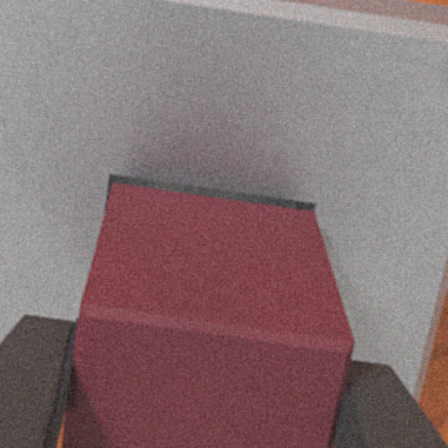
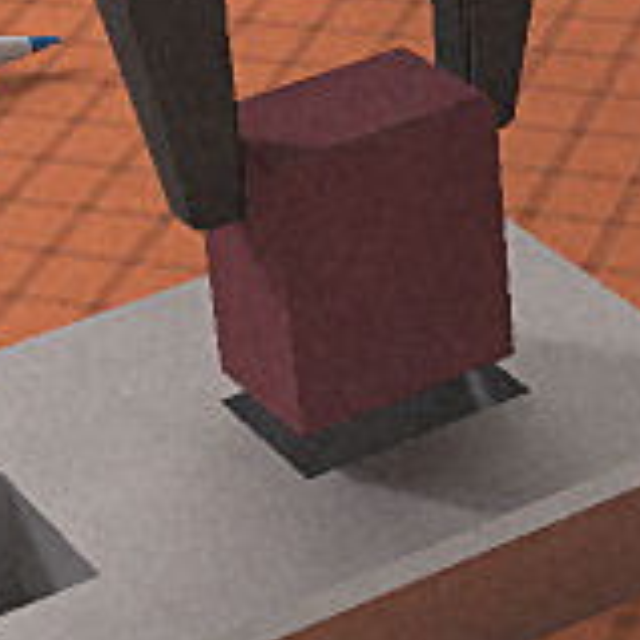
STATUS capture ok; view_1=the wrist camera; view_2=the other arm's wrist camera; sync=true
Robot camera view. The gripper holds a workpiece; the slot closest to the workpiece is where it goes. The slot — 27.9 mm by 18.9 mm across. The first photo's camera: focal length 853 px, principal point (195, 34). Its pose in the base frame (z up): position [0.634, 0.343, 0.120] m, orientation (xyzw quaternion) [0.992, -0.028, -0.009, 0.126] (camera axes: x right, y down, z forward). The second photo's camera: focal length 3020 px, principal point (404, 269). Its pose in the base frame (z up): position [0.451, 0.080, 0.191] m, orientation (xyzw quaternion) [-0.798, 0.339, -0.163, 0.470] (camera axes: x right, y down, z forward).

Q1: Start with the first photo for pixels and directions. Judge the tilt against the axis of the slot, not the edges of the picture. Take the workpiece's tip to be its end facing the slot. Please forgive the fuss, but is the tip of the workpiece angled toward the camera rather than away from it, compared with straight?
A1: No

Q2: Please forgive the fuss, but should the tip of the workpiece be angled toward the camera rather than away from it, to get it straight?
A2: Yes

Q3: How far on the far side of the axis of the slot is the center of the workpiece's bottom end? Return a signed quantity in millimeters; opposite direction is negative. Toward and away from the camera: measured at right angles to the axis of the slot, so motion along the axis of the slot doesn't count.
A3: -1
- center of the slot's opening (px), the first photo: (202, 252)
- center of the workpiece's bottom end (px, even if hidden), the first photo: (203, 255)
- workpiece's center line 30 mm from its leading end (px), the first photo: (204, 398)
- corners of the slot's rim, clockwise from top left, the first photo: (109, 173), (316, 203), (291, 327), (92, 299)
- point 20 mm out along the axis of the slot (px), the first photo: (202, 340)
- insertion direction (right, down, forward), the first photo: [0.01, -0.25, 0.97]
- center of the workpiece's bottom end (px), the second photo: (368, 368)
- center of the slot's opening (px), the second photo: (375, 396)
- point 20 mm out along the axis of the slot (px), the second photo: (363, 234)
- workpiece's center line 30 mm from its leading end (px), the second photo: (342, 116)
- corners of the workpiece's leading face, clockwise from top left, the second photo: (231, 377), (426, 304), (505, 359), (305, 437)
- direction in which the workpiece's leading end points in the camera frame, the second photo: [0.08, 0.88, 0.47]
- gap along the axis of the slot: 3 mm
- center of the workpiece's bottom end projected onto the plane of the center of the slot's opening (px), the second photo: (369, 391)
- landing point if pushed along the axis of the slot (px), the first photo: (203, 245)
